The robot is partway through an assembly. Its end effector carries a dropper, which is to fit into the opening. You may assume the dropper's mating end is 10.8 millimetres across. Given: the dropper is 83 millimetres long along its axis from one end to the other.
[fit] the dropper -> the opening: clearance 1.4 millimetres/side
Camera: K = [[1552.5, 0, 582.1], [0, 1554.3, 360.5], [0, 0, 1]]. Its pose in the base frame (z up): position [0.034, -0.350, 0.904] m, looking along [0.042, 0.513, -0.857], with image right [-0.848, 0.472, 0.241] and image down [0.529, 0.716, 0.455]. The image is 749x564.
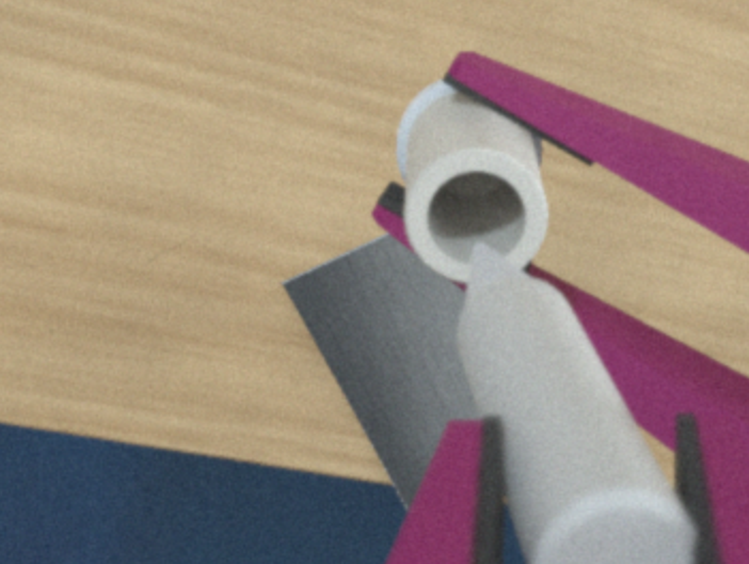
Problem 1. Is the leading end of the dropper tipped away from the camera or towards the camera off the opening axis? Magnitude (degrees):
away, 4°
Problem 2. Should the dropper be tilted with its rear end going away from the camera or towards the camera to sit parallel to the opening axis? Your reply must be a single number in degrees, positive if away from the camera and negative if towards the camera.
4
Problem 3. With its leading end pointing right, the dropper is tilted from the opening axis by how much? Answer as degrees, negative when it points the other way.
-5
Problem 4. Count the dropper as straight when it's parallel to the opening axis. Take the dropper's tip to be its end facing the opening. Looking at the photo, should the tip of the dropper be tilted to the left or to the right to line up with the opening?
To the right.
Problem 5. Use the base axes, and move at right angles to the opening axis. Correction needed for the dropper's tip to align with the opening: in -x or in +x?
+x
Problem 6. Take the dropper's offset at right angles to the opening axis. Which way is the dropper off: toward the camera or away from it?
Toward the camera, 5.3 mm.
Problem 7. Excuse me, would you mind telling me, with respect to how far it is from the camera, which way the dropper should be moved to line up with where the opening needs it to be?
Farther from the camera
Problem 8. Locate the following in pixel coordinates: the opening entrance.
[476, 218]
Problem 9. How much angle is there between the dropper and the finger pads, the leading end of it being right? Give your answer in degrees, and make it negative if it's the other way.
-9
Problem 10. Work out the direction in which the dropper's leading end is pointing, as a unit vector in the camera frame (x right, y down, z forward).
[-0.18, -0.34, 0.92]
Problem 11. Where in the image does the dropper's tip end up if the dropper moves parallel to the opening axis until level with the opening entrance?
[473, 181]
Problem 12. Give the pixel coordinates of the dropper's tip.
[480, 251]
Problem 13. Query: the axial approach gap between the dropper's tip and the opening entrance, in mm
26.7 mm
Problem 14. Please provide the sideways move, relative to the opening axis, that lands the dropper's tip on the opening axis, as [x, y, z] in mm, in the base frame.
[2.3, 4.7, 0.3]
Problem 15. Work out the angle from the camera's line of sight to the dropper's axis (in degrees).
17°
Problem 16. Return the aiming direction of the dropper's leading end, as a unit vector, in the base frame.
[0.01, 0.15, -0.99]
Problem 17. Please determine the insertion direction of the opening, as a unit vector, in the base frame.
[-0.10, 0.12, -0.99]
